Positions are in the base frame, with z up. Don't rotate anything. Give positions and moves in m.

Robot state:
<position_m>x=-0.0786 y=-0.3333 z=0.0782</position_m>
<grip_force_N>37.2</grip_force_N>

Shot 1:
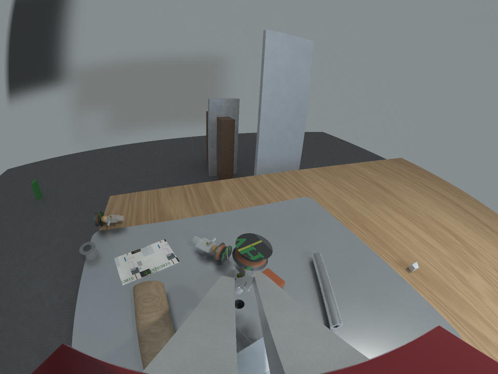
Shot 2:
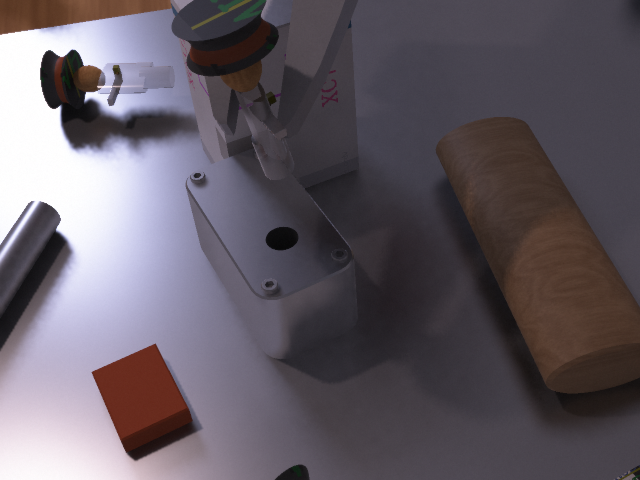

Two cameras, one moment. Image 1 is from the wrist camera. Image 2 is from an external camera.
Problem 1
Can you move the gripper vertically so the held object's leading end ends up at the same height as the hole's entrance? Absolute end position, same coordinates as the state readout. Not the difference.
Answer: x=-0.0786 y=-0.3333 z=0.0494
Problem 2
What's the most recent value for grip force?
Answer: 37.2 N
